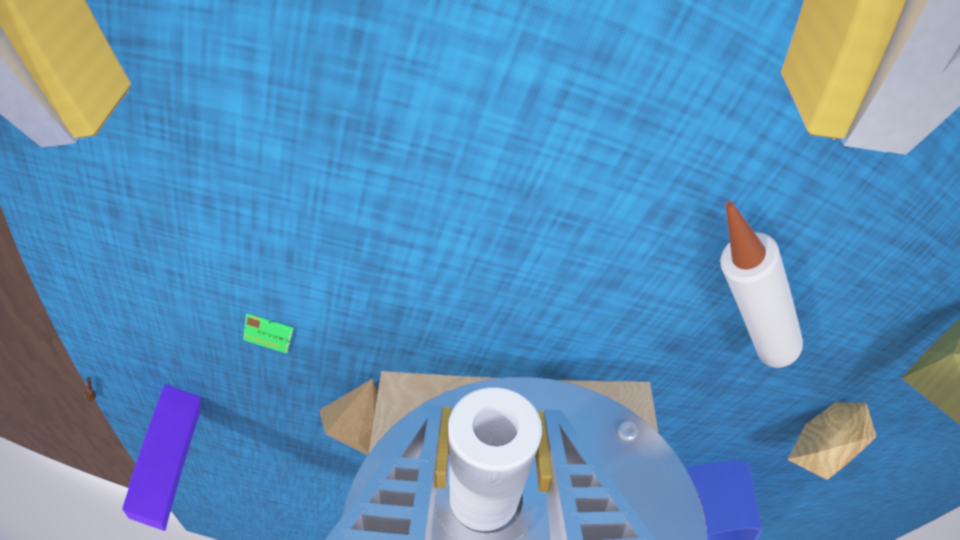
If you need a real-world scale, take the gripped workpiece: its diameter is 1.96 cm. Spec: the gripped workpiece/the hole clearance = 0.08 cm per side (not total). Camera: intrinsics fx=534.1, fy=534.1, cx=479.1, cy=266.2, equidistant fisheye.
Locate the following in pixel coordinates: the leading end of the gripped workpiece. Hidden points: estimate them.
(483, 498)

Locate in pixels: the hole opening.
(486, 498)

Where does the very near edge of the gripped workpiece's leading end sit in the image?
(478, 530)

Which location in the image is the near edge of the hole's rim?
(480, 532)

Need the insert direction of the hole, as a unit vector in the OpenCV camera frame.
[-0.04, 0.68, 0.73]

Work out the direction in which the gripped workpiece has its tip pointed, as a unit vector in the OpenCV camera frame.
[-0.04, 0.68, 0.73]

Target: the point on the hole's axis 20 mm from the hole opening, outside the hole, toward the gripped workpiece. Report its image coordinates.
(490, 475)

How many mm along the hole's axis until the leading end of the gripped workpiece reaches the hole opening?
0.2 mm

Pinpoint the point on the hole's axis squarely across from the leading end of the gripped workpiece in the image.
(486, 498)

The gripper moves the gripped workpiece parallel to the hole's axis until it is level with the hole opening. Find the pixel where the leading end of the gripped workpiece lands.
(483, 499)

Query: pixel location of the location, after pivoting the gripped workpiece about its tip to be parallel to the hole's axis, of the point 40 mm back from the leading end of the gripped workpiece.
(492, 443)
